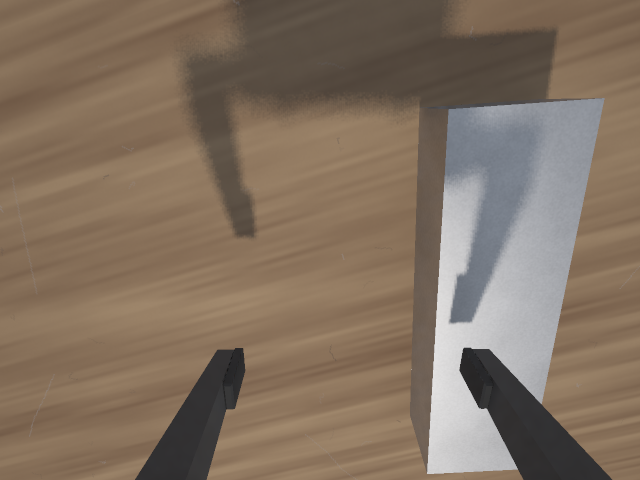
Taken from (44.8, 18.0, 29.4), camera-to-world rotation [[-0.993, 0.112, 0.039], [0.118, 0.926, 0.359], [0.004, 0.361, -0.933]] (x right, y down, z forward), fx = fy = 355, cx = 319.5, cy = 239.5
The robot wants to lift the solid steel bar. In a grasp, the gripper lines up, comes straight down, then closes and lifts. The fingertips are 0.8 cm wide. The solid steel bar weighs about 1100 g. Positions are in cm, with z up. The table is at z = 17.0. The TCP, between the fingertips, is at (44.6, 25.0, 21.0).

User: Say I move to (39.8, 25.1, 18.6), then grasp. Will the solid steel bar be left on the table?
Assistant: No

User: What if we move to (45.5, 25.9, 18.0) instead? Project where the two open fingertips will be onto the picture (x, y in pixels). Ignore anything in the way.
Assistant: (241, 326) and (406, 326)

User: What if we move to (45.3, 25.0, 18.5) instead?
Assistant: (241, 314) and (417, 313)
